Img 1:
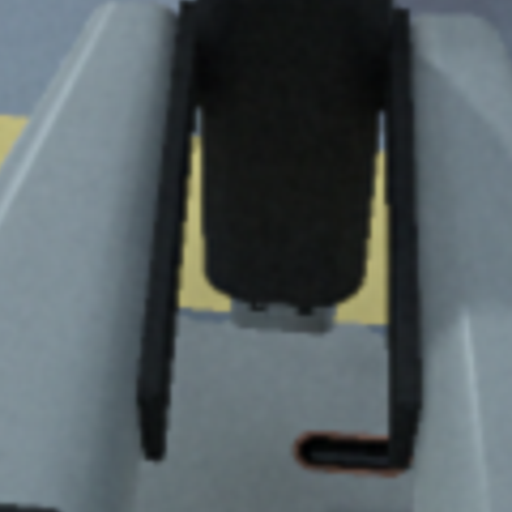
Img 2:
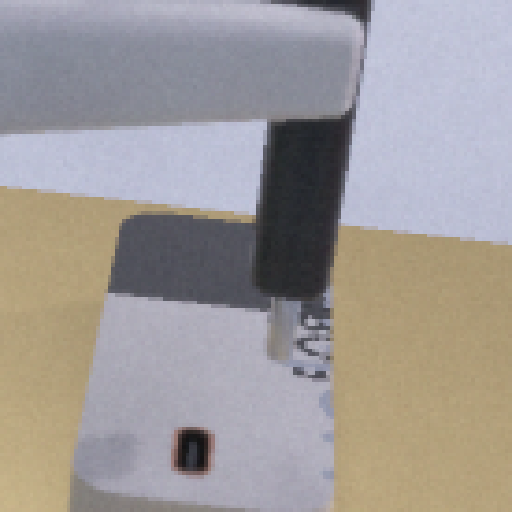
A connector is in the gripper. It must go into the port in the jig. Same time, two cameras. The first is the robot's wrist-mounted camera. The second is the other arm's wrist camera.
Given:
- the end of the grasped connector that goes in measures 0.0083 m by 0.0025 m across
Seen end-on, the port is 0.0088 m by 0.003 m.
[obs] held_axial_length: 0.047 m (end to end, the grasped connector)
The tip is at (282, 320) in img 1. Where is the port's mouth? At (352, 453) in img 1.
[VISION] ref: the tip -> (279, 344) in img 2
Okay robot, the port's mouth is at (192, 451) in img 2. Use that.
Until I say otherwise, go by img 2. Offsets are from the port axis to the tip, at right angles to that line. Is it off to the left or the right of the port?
right
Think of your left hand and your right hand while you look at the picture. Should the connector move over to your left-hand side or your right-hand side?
It should move over to the left-hand side.
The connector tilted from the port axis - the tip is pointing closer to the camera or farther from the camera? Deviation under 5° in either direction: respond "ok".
ok
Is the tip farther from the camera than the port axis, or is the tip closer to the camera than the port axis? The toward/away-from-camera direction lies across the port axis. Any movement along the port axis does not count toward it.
Farther
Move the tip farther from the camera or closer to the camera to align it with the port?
Closer
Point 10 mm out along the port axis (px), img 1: (360, 390)
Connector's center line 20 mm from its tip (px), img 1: (288, 161)
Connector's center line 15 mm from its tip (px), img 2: (300, 191)
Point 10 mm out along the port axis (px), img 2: (204, 353)
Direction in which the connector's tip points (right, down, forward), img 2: [-0.09, 0.85, 0.52]
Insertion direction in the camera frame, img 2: [-0.09, 0.85, 0.52]
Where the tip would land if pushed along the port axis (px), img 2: (267, 427)
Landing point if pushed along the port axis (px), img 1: (280, 377)
